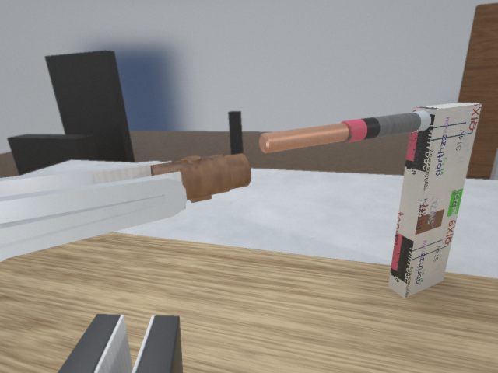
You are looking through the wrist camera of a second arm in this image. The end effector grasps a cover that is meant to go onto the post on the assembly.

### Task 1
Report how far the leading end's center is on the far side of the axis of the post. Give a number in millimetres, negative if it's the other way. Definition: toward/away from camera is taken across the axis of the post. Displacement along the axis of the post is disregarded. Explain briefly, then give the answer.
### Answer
Leading end at [244, 169], post at [262, 143]
Gap along the axis ≈ 9.5 mm
Pushed straight on, it lands at [262, 166]
Its miss has a component of 3.3 px away from the camera
Scale that way ≈ 0.94 px/mm
Offset = 3.3 / 0.94 = 3.5 mm
Answer: 3.5
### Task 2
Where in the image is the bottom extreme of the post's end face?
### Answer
[263, 151]
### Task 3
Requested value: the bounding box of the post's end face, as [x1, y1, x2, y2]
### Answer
[259, 135, 266, 151]
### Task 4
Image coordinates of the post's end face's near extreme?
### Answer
[266, 142]
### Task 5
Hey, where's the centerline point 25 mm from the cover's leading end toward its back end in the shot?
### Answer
[190, 179]
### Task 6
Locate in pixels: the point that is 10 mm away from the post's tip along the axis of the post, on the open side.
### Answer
[242, 146]
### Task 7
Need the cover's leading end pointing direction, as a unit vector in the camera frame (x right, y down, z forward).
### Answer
[0.91, -0.18, 0.37]
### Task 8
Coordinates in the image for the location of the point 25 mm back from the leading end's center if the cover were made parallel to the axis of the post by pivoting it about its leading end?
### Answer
[190, 179]
